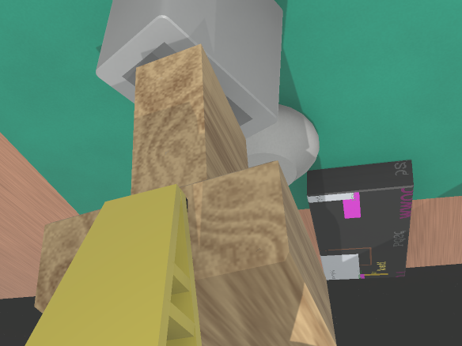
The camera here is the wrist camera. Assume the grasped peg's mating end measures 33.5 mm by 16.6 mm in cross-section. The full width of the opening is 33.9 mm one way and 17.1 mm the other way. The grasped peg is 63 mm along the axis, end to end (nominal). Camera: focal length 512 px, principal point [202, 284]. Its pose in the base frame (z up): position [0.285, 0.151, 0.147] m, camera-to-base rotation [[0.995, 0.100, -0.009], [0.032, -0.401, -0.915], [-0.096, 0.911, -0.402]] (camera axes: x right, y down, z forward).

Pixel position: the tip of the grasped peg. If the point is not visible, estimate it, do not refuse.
[195, 106]
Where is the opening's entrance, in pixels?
[189, 98]
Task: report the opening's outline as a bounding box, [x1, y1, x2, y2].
[121, 41, 252, 143]
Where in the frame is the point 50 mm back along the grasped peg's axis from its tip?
[201, 277]
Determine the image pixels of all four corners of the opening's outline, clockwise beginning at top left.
[121, 76], [164, 41], [252, 118], [209, 143]
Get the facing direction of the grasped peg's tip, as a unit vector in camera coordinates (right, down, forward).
[-0.03, -0.89, 0.45]
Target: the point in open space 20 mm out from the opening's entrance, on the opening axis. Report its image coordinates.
[181, 157]
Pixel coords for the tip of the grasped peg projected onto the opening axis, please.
[186, 121]
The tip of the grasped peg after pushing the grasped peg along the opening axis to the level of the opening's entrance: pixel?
[198, 83]
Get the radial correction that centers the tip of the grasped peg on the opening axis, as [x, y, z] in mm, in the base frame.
[-2.3, -5.8, 0.0]
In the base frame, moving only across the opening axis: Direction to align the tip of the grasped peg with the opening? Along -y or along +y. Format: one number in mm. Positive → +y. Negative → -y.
-6
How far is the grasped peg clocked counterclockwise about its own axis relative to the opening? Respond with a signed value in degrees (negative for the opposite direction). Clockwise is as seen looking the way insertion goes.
-22
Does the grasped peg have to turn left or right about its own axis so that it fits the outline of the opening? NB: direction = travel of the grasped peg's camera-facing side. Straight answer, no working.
Left
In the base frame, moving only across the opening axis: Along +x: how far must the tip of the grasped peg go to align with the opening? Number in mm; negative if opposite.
-2
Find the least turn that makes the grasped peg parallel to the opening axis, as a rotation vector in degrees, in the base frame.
[3, -7, 0]
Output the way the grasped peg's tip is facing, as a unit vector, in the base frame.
[-0.12, -0.06, -0.99]
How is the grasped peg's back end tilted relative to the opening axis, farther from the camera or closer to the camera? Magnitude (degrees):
Closer, 4°
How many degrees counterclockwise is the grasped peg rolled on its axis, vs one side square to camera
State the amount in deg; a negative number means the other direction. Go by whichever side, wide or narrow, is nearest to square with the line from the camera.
+21
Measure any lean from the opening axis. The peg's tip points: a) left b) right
a
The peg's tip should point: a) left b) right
b
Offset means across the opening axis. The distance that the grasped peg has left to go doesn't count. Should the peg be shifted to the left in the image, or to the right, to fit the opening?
It should be shifted to the left.
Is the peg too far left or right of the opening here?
right
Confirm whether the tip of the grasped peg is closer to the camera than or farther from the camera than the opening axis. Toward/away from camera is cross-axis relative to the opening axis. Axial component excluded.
Closer
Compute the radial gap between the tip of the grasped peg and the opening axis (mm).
6 mm
